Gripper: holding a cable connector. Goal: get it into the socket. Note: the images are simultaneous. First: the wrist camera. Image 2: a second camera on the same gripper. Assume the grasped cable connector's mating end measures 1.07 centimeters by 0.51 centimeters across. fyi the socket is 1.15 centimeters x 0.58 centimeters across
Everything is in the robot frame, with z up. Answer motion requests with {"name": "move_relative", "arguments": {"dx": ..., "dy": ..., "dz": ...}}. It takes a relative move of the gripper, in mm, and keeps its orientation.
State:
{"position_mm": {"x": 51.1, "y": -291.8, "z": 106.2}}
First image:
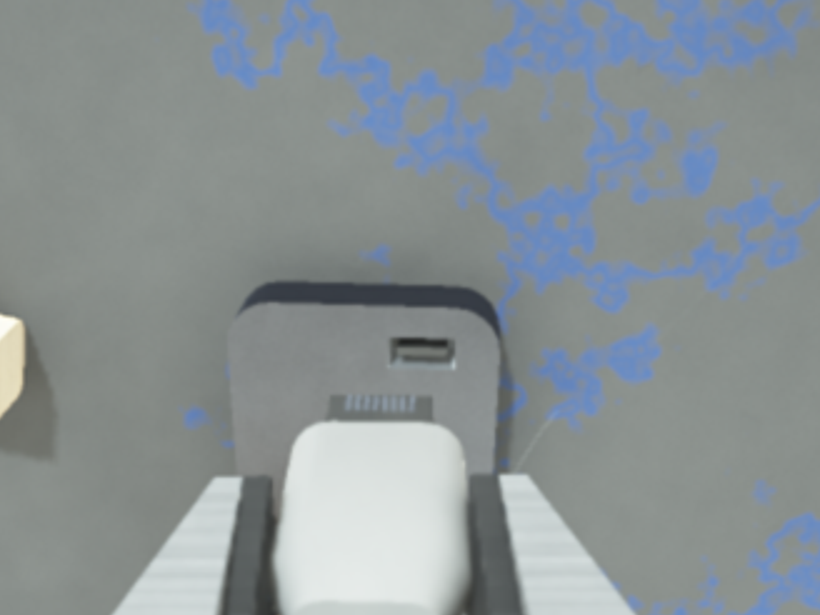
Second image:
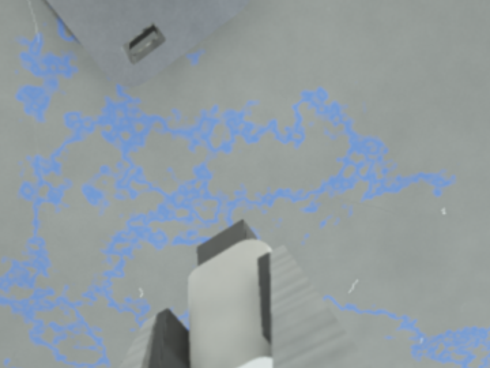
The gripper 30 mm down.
{"name": "move_relative", "arguments": {"dx": 0.0, "dy": 0.0, "dz": -30.0}}
